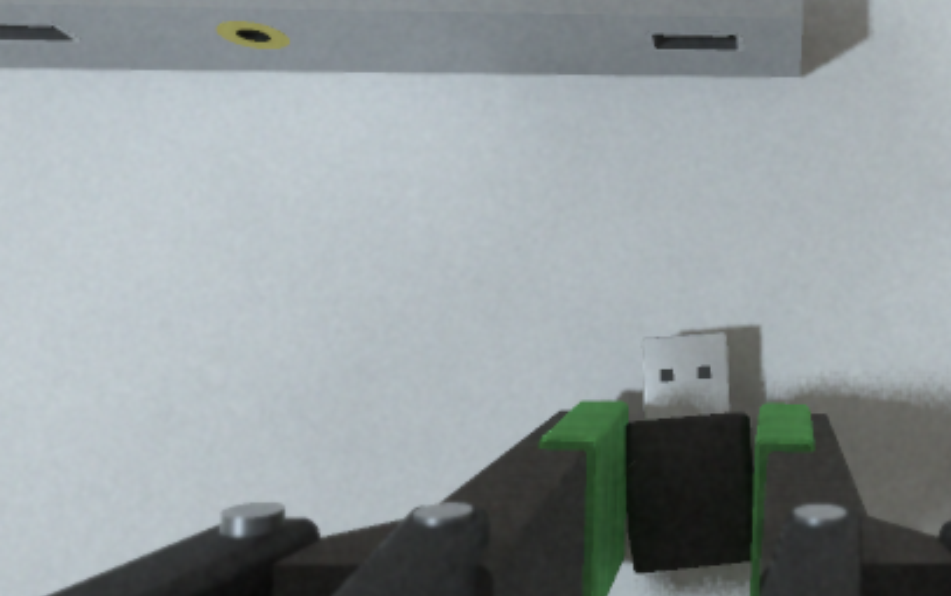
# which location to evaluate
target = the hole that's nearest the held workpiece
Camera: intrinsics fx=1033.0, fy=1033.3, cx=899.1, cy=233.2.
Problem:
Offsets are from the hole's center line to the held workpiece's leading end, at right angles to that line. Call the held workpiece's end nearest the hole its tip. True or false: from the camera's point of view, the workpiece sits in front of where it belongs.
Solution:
False

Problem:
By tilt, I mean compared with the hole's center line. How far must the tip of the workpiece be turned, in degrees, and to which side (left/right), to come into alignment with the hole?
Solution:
4 degrees, right

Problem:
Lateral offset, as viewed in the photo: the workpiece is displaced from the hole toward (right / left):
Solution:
Left

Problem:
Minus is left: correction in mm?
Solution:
0.9 mm
